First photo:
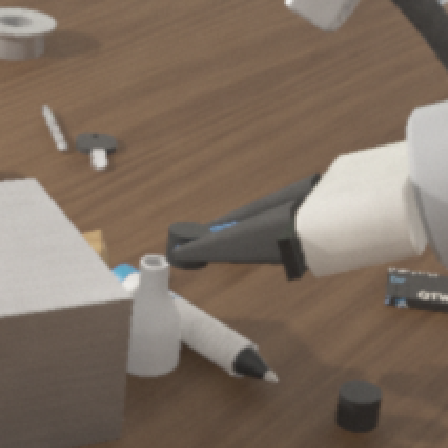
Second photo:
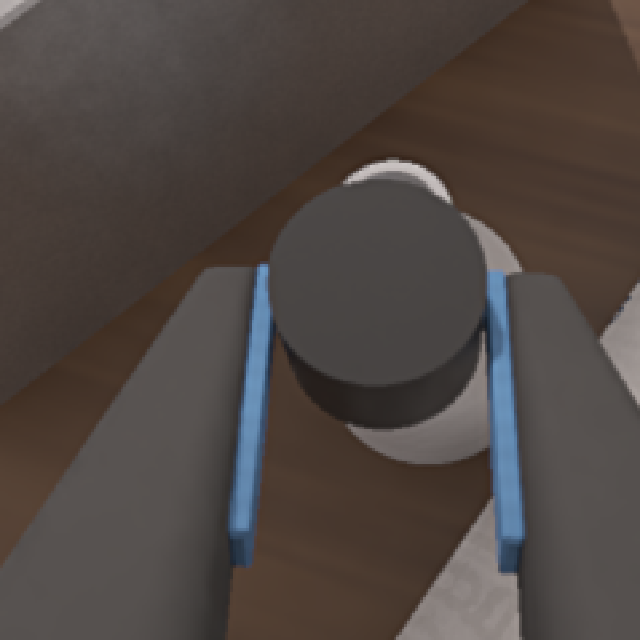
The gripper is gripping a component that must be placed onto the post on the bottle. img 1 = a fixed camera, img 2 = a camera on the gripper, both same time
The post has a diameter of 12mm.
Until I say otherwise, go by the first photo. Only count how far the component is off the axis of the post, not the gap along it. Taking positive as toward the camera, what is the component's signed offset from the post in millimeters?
+3.2 mm

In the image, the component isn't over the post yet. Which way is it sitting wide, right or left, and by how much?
Right, 12.5 mm

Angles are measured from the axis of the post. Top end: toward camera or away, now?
away

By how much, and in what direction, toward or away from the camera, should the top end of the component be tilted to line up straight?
4° toward the camera
